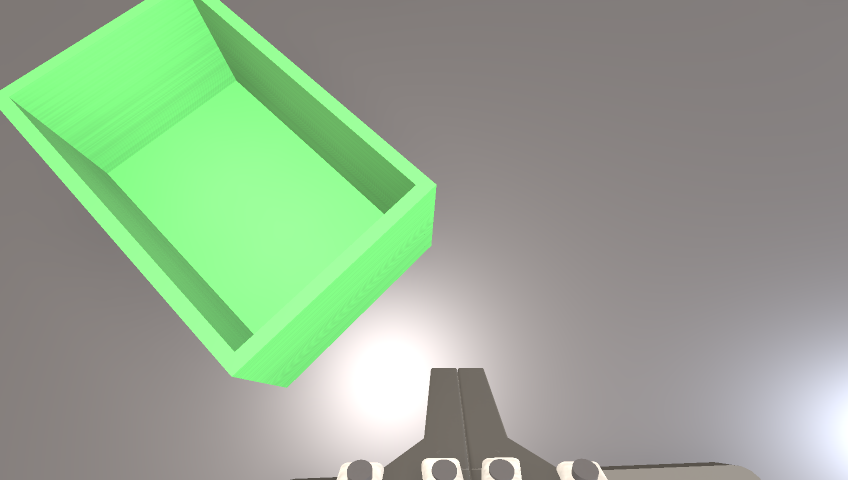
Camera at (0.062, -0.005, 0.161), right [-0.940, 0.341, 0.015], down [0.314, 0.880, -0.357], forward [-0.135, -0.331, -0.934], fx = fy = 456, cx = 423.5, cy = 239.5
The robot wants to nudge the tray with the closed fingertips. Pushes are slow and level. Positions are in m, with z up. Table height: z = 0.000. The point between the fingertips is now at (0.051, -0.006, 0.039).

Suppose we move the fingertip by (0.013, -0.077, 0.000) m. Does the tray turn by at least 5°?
Yes.
